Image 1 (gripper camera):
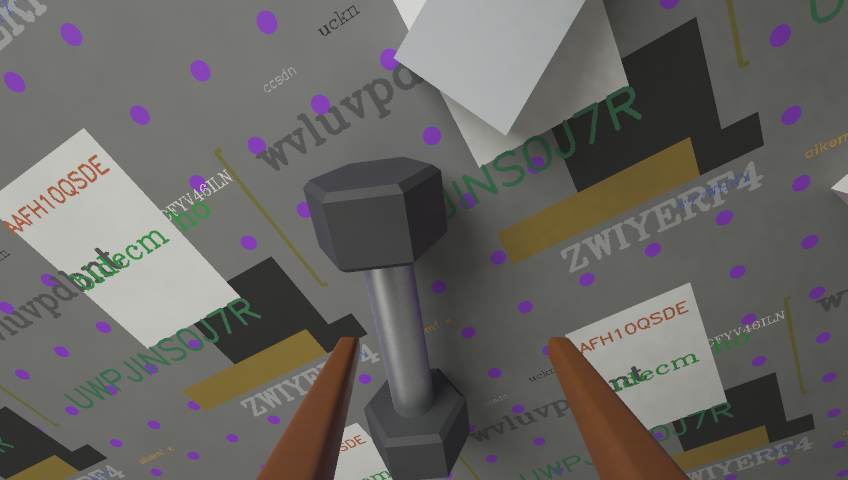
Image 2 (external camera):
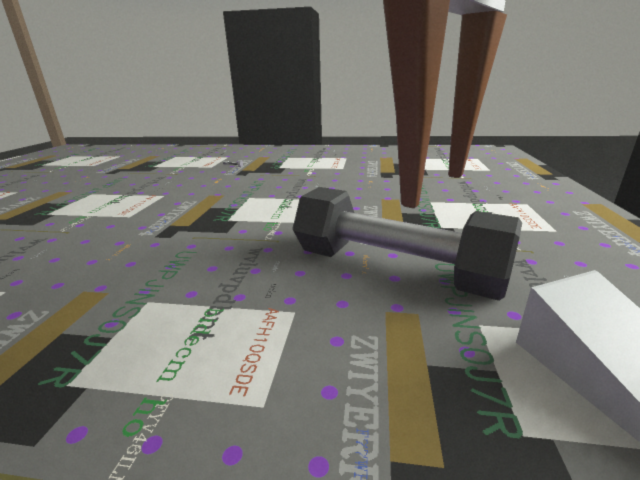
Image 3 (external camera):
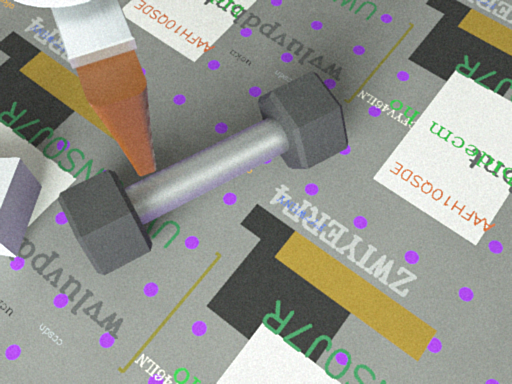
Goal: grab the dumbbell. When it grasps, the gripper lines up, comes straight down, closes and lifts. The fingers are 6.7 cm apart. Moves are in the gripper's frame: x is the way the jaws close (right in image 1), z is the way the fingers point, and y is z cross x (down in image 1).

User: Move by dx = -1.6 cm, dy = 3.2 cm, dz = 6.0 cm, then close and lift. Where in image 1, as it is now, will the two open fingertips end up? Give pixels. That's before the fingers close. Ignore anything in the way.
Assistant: (351, 316) and (476, 316)

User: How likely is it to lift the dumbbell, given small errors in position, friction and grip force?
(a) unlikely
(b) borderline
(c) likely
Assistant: c

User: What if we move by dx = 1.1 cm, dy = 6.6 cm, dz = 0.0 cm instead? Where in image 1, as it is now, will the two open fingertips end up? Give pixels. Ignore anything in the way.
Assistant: (396, 466) and (551, 466)

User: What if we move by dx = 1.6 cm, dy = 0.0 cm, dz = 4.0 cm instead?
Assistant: (408, 285) and (555, 285)

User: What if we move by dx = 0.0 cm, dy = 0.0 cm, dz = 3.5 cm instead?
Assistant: (372, 290) and (523, 291)

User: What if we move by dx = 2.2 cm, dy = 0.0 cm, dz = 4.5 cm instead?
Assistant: (422, 279) and (565, 279)

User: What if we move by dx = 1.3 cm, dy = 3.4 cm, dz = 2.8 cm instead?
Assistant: (402, 361) and (546, 361)

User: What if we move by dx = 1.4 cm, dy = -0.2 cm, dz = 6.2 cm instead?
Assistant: (405, 257) and (538, 258)

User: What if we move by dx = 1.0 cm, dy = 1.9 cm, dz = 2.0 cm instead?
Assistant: (392, 348) and (549, 349)

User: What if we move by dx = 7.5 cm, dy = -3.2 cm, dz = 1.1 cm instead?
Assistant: (576, 249) and (769, 250)
